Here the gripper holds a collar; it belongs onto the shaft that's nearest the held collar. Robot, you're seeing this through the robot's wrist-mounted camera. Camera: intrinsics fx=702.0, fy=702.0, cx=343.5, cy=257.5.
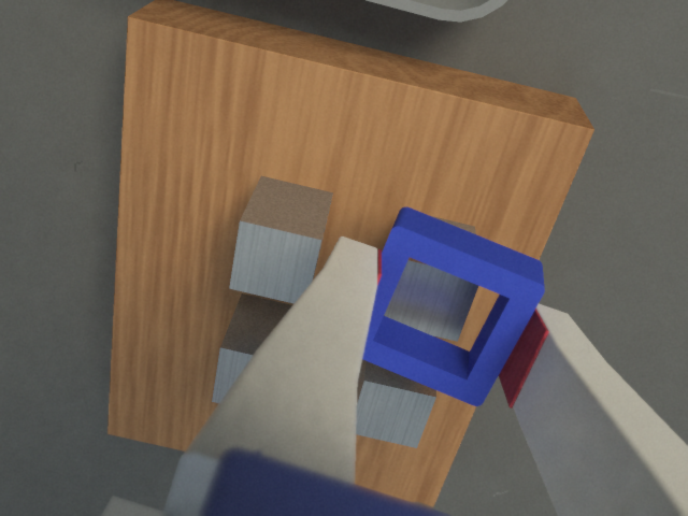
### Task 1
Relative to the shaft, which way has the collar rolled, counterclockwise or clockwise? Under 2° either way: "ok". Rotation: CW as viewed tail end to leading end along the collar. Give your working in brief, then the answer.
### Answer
Across its leading end, its midline runs from (376, 266) to (512, 323)
Matched to the shaft, that would run from (373, 273) to (515, 316)
So it's rolled about 6° clockwise
Answer: clockwise
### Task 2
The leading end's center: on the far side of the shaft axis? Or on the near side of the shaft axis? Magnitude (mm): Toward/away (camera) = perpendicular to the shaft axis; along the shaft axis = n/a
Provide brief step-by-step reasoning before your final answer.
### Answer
Leading end at (443, 294), shaft at (430, 301)
Gap along the axis ≈ 4.7 mm
Pushed straight on, it lands at (443, 283)
Its miss has a component of 17.2 px to the near side
Scale that way ≈ 3.48 px/mm
Offset = 17.2 / 3.48 = 4.9 mm
Answer: near side, 4.9 mm
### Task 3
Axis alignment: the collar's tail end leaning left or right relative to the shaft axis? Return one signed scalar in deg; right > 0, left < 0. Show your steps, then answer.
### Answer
Leading end at (443, 294)
10 mm back along its center line: (439, 315)
If it were straight, that would be at (445, 320)
The difference has a component of 5.1 px left
At about 4.6 px/mm, that's 5.1 / 4.6 = 1.1 mm
Its tail end leans asin(1.1 / 10) = 6° that way, so its leading end points right
Answer: -6
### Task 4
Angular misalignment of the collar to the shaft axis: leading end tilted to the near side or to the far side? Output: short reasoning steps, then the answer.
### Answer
If it were straight, the collar would be seen about 34° from end-on
It's seen about 27° from end-on
Its tail end leans 34 - 27 = 7° to the near side, so its leading end points to the far side
Answer: far side
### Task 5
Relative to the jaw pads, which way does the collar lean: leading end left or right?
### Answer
right
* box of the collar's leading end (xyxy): [352, 203, 545, 378]
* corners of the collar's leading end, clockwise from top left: (402, 203), (545, 262), (482, 378), (352, 324)
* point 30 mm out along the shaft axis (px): (431, 383)
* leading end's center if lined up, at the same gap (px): (430, 312)
